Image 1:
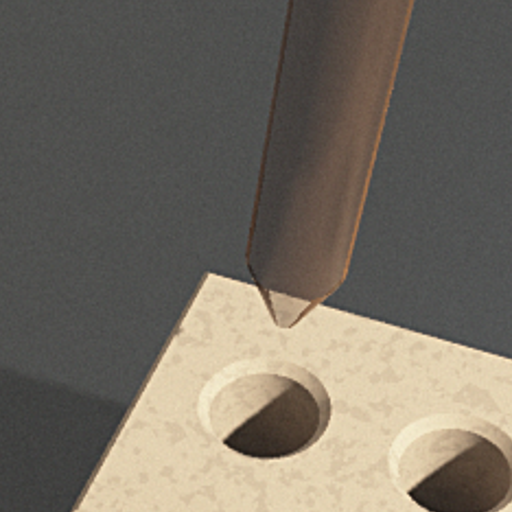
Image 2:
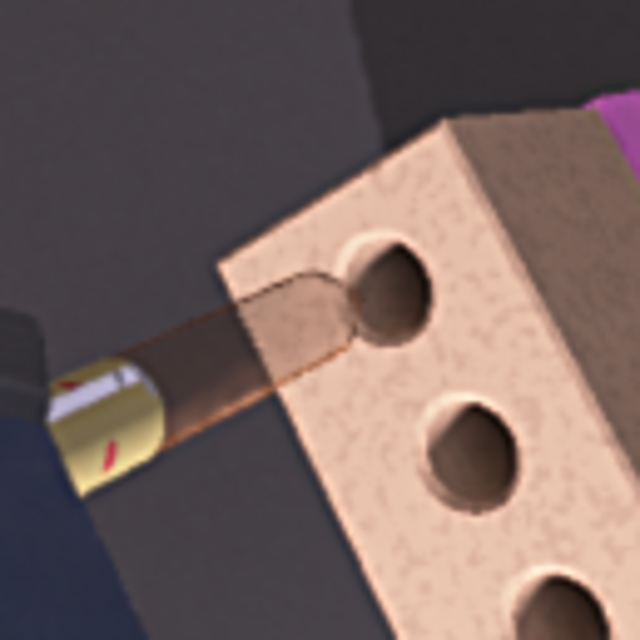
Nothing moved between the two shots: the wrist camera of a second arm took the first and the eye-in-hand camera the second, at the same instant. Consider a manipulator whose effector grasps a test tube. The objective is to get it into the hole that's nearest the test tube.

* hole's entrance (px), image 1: [264, 407]
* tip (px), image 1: [284, 318]
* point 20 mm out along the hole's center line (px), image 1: [268, 259]
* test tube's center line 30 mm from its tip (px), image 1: [335, 75]
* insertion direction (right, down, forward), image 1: [-0.03, 0.62, 0.79]
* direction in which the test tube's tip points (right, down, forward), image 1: [-0.13, 0.56, 0.82]
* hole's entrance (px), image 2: [382, 288]
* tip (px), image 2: [353, 297]
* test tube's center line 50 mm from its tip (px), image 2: [82, 428]
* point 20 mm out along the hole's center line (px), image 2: [286, 308]
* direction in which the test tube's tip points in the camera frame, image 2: [0.59, -0.10, 0.80]
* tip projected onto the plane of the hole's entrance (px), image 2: [402, 287]
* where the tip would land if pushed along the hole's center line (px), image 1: [281, 393]
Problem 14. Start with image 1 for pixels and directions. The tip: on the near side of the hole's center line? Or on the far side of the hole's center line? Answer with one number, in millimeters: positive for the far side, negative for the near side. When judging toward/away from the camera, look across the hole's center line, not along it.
1.8
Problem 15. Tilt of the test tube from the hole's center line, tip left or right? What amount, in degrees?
left, 6°
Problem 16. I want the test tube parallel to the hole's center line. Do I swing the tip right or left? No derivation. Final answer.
right
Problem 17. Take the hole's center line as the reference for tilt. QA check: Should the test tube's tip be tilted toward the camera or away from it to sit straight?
The tip should be tilted 3° toward the camera.
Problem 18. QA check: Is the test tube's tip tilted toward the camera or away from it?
The tip is tilted 3° away from the camera.
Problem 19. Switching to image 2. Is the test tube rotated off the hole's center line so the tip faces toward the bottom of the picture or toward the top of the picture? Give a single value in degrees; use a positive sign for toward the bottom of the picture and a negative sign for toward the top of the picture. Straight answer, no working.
-7
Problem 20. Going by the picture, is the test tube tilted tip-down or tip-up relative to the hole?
tip-up
